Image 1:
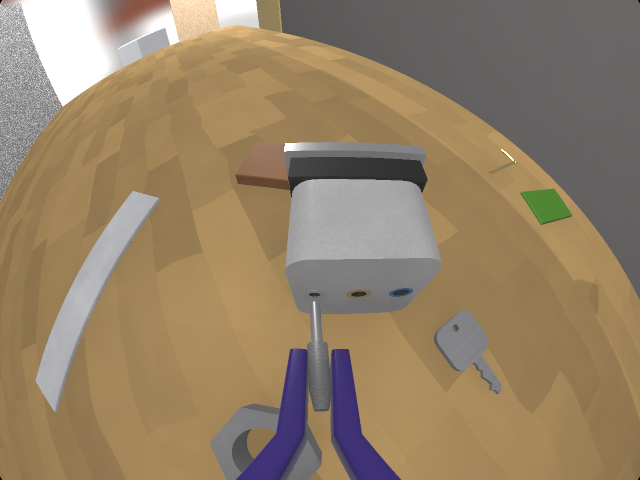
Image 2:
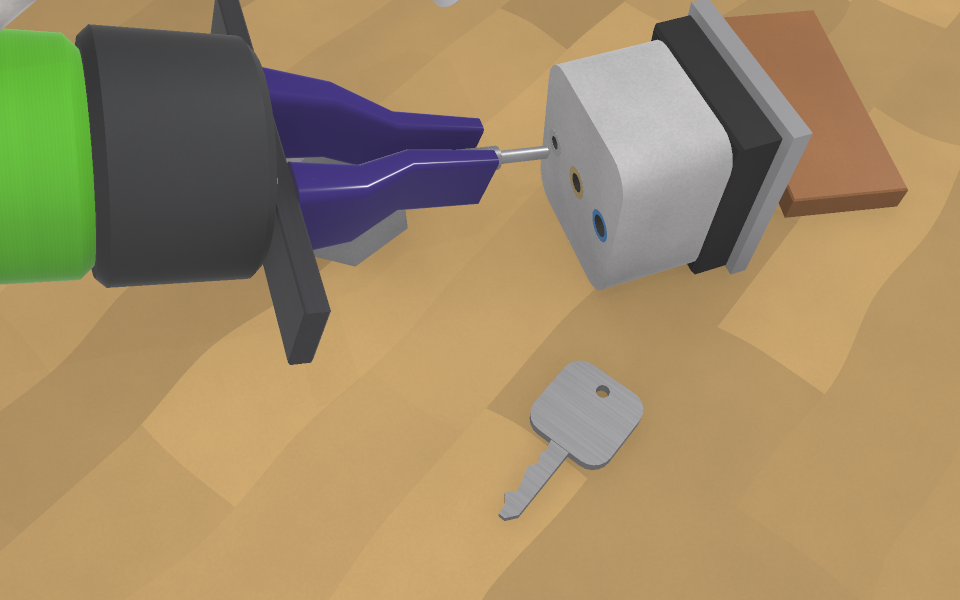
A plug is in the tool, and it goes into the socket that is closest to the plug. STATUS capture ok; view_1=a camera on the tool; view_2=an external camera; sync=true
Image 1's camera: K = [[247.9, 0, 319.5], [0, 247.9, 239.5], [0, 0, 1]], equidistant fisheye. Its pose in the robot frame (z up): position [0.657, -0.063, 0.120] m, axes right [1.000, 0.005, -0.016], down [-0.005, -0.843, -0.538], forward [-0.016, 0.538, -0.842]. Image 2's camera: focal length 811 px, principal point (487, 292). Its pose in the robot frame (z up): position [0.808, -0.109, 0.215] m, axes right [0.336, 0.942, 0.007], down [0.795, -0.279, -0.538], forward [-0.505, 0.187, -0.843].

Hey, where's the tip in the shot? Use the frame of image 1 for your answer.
(314, 303)
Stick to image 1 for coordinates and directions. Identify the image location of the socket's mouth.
(314, 294)
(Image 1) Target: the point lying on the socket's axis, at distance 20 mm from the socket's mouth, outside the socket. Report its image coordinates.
(314, 346)
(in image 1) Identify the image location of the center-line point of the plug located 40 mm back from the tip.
(321, 406)
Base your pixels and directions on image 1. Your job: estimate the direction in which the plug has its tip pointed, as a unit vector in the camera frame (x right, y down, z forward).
[-0.06, -0.66, 0.75]
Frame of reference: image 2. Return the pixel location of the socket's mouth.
(554, 142)
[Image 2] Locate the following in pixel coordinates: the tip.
(546, 152)
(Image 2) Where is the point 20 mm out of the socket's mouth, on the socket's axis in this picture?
(493, 159)
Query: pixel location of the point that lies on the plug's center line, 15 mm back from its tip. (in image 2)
(504, 156)
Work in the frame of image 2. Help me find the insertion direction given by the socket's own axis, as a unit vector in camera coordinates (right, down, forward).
[0.94, -0.28, 0.19]
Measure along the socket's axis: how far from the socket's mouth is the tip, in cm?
0.2 cm
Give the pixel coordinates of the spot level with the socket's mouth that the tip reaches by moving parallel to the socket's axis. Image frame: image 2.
(553, 150)
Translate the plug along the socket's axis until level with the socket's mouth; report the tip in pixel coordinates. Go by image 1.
(314, 297)
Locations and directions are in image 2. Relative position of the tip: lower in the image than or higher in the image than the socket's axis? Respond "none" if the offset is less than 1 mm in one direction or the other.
lower
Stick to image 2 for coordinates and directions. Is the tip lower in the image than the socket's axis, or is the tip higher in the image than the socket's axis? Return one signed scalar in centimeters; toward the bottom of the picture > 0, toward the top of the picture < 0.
0.2
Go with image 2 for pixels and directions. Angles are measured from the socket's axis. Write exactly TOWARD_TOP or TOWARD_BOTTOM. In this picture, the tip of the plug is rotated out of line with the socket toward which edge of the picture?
TOWARD_BOTTOM
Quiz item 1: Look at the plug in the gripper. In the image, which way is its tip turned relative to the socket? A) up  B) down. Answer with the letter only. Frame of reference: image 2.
B
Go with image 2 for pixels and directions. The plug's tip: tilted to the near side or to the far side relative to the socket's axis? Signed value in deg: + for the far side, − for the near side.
15
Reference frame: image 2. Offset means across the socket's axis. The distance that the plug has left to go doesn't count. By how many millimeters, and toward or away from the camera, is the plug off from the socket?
3 mm away from the camera.
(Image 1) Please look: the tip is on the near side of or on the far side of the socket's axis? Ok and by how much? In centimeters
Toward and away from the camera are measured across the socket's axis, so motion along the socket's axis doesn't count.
far side, 0.3 cm
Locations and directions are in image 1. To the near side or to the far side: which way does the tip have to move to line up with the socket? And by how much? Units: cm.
near side, 0.3 cm
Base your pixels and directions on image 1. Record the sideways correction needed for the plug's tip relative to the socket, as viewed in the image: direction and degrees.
Right, 3°
